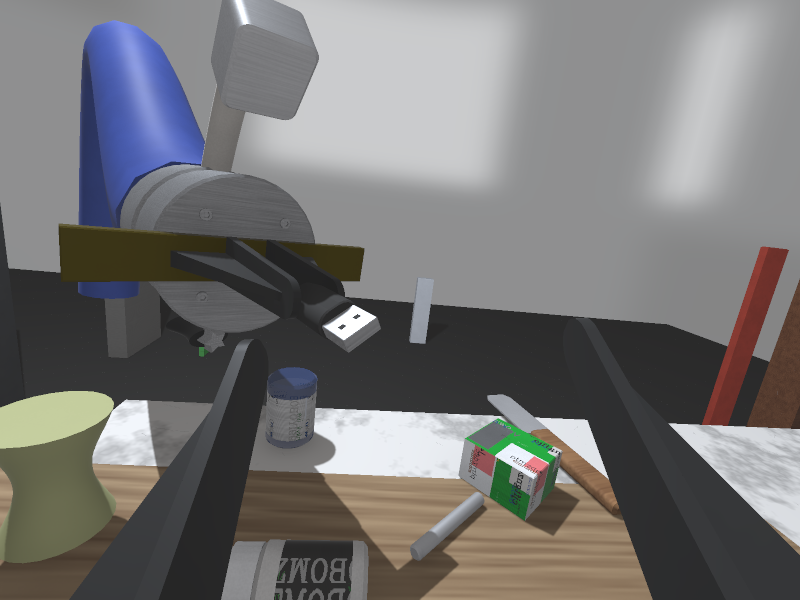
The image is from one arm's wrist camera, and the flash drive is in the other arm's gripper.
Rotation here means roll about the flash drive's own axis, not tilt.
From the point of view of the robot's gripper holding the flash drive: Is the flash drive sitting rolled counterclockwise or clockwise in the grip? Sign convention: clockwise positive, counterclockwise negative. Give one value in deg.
31
